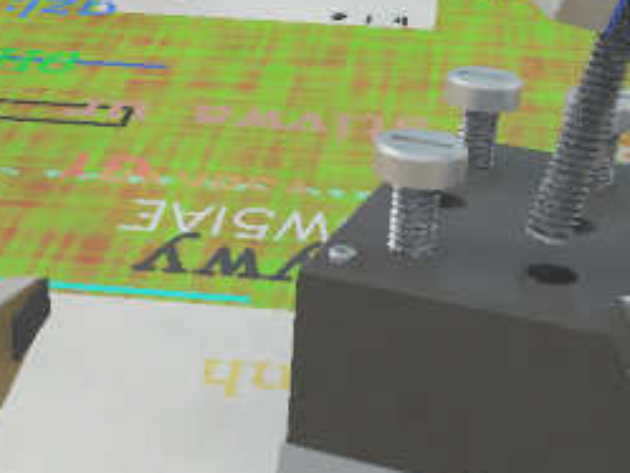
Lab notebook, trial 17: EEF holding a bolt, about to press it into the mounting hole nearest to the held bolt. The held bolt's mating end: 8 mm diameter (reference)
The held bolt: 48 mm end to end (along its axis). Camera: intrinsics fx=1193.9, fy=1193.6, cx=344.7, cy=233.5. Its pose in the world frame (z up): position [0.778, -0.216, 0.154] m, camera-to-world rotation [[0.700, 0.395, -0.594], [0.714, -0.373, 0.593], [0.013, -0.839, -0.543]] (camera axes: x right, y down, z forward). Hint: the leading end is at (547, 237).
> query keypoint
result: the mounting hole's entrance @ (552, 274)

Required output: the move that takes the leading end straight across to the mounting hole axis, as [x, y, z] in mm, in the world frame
[2.6, -1.0, 0.4]
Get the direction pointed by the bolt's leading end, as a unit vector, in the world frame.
[0.02, -0.40, -0.92]
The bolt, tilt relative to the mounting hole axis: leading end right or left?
left
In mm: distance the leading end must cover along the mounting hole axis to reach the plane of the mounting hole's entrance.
5.2 mm
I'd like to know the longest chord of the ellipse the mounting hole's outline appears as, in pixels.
52
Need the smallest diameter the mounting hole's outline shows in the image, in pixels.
20
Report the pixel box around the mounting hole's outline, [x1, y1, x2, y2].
[526, 263, 578, 285]
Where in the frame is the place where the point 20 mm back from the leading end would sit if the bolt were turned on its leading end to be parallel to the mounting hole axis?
(565, 118)
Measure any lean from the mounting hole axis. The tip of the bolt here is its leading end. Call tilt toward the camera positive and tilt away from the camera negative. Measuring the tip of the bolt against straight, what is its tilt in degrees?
+9.7°
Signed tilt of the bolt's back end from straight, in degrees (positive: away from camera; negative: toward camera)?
+9.7°
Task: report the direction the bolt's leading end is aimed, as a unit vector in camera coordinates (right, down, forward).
[-0.28, 0.93, 0.25]
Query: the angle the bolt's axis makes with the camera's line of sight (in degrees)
78.3
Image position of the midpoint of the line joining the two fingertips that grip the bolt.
(625, 28)
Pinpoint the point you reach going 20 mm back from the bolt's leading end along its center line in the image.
(588, 119)
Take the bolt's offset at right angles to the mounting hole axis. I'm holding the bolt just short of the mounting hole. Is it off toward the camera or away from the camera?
It's off away from the camera.
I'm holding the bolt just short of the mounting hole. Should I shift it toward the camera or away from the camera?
I should shift it toward the camera.
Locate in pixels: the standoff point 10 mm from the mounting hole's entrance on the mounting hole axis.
(561, 216)
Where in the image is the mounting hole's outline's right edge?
(578, 278)
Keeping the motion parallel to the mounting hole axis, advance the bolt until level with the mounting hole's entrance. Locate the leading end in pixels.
(543, 267)
